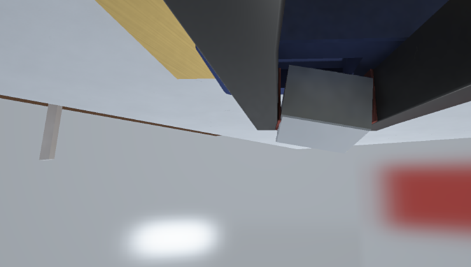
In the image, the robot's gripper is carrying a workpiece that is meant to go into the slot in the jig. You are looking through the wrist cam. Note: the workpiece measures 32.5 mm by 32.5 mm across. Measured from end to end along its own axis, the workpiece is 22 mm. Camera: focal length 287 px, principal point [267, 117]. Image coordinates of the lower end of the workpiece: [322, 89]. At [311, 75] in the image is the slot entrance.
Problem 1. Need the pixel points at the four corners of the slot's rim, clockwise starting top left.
[270, 59], [362, 57], [343, 86], [273, 88]
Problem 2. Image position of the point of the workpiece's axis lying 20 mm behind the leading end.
[317, 132]
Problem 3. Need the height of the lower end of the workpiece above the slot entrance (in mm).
6.9 mm
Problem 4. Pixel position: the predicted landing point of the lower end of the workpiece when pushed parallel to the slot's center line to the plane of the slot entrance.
[321, 74]
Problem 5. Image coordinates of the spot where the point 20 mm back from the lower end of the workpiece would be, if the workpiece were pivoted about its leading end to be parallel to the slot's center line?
[323, 135]
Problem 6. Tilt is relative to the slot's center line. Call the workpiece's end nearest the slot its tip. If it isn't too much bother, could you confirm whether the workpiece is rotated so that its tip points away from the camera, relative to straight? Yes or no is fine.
Yes
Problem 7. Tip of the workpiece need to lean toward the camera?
Yes
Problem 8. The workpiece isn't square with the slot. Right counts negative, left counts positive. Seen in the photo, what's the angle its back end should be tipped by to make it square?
-7°
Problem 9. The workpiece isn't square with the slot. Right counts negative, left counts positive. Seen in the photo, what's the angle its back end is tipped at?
7°
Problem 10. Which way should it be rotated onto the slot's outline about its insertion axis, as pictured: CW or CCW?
CCW
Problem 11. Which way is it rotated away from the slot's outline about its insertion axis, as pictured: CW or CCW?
CW
